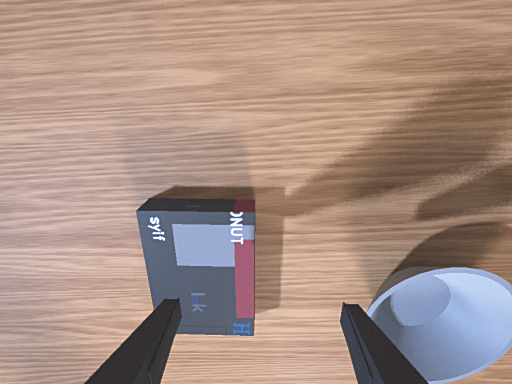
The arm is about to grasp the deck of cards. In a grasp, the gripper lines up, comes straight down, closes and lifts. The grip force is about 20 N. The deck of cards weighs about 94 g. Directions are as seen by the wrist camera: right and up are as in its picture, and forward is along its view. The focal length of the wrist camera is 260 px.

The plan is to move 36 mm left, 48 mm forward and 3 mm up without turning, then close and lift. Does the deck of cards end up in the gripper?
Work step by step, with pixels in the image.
Open fingertips: (147, 269) and (261, 272)
Their height above the table: 11 mm
Way in: clear.
The fingers overlap it by 8 mm from their tips.
Width at the pads: 66 mm
Once gripped, the pads press on it head-on.
Weight: about 94 g
Center of mass: (204, 270), 0 mm horizontally from the middle of where it's gripped
The pads can hold that.
Answer: Yes

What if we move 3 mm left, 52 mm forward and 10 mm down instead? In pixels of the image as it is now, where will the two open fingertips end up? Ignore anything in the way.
(197, 288) and (310, 291)
